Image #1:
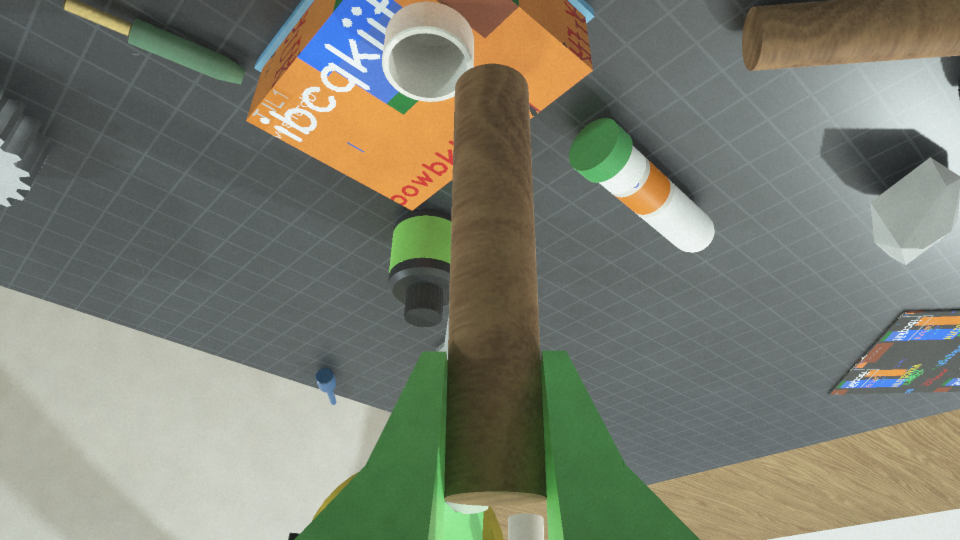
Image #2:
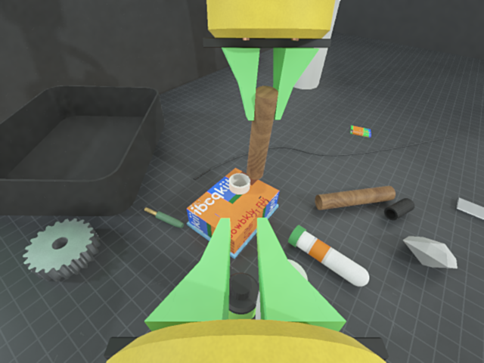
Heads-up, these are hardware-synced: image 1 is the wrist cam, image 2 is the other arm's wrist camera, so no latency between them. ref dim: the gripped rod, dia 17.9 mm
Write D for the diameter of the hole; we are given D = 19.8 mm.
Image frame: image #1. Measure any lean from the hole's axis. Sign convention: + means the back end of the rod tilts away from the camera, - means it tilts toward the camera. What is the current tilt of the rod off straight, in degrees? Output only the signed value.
+6.9

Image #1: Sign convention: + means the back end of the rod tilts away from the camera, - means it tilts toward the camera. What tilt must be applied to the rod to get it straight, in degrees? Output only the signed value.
-6.9

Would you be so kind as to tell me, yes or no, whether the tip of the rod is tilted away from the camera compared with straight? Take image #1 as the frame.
No

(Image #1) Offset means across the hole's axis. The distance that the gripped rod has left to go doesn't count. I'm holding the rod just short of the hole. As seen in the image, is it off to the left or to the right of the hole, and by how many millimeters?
To the right, 16.0 mm

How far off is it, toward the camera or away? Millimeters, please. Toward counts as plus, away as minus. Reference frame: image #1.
+1.3 mm

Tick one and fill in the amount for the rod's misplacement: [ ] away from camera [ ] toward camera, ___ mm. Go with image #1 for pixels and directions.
Toward camera, 1.3 mm

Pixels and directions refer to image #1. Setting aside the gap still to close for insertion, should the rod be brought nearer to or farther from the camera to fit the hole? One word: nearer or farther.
farther
